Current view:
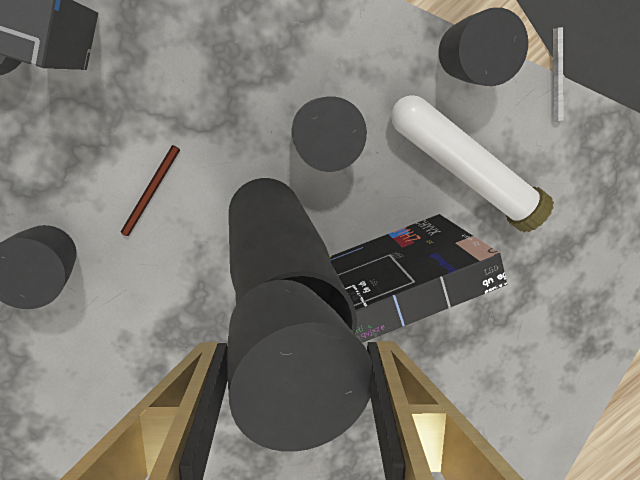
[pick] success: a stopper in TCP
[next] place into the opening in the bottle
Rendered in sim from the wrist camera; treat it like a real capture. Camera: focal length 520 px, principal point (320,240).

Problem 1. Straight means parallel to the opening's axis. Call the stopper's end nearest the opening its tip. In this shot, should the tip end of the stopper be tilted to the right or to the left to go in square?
It should be tilted to the right.
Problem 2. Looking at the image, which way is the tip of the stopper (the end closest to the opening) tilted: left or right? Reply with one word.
left
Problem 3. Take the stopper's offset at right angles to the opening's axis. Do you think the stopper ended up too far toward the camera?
Yes
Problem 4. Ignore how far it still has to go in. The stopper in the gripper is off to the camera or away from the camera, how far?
To the camera, 3 mm.
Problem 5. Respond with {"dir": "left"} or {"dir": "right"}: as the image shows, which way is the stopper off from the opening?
{"dir": "left"}
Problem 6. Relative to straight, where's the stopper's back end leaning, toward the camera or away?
It's leaning away from the camera.
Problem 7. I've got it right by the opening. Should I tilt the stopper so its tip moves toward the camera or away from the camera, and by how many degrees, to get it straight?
Tip away from the camera, 2°
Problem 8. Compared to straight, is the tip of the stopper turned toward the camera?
Yes
